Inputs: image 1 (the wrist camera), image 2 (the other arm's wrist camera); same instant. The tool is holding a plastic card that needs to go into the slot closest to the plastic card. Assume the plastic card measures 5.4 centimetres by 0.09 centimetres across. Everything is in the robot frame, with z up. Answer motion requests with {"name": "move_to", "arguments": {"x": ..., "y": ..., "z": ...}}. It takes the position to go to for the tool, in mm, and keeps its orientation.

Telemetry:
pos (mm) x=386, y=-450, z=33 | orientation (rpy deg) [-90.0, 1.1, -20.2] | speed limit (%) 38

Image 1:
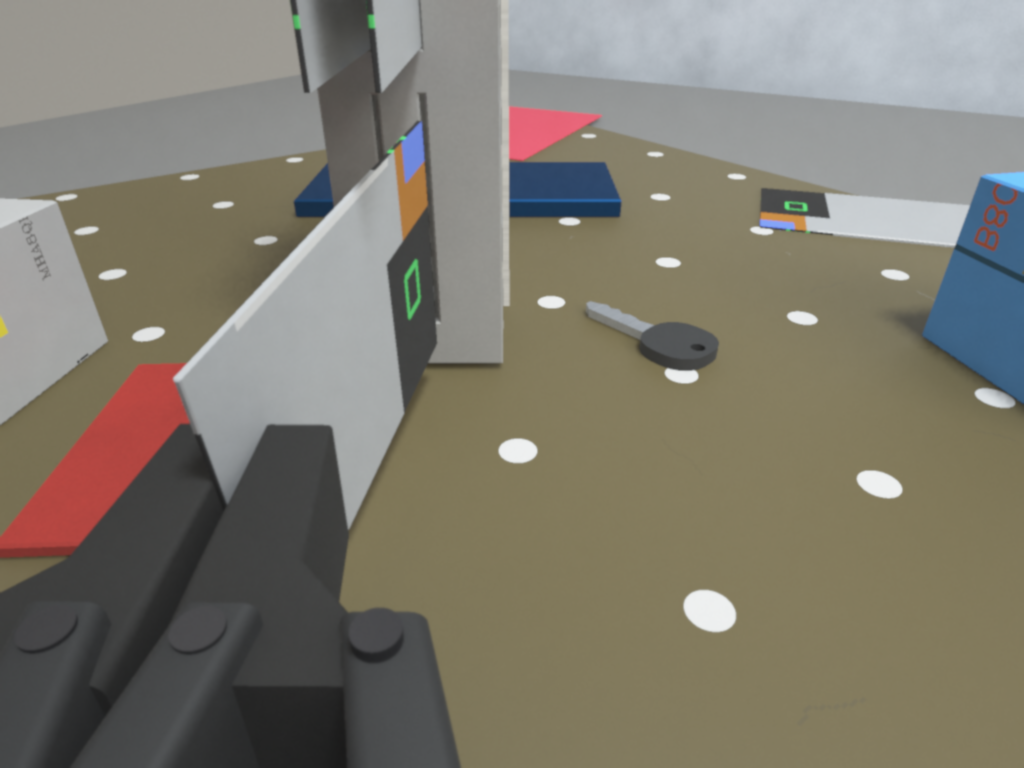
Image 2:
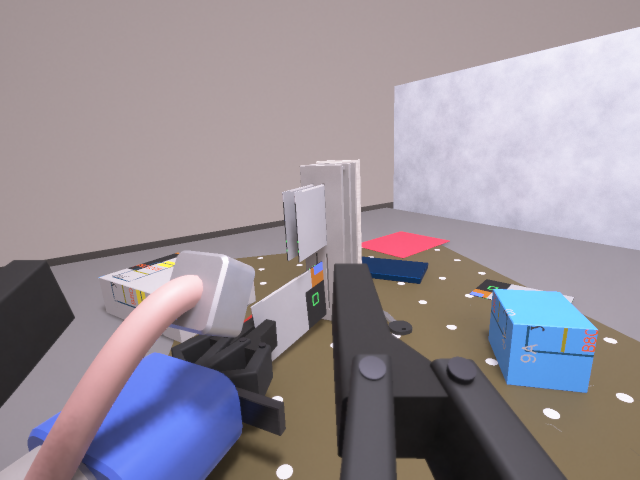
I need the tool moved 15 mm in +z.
{"name": "move_to", "arguments": {"x": 386, "y": -450, "z": 48}}
